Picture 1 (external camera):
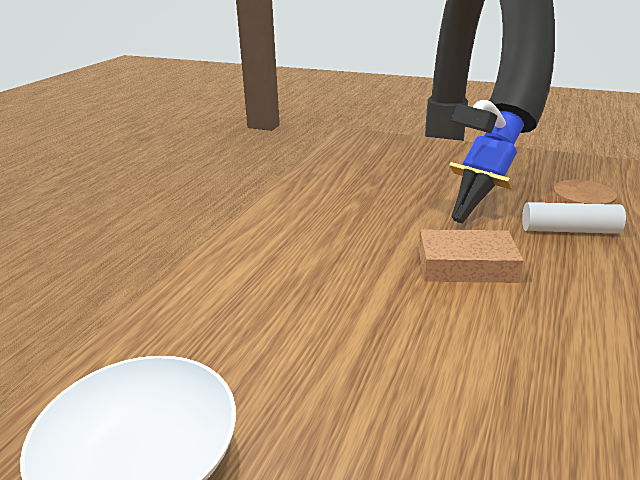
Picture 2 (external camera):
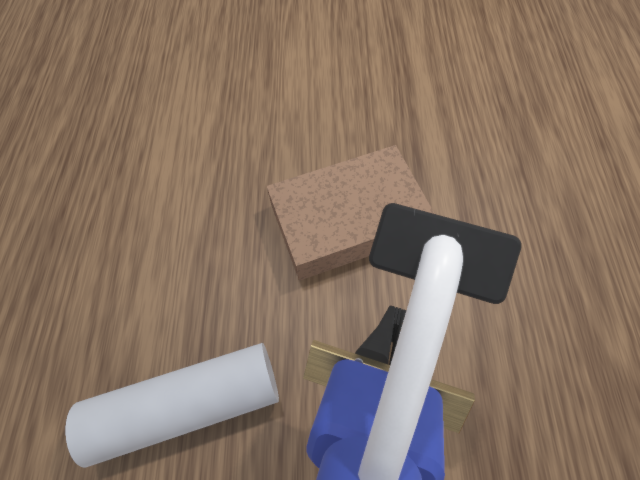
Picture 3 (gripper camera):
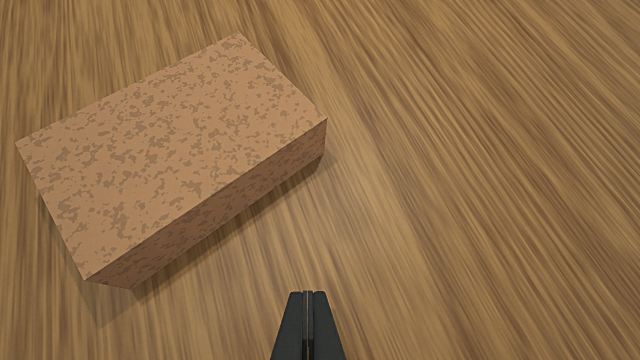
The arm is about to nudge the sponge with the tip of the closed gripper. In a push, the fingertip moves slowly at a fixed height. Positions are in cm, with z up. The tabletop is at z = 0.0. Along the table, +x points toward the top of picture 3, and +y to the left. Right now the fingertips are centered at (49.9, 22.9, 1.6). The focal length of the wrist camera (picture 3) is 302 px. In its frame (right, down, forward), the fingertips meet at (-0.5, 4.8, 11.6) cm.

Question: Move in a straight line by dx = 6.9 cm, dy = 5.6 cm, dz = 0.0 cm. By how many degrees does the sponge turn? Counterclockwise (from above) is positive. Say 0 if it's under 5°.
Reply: 0

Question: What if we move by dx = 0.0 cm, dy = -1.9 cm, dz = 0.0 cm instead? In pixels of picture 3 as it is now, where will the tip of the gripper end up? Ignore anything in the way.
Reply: (356, 305)
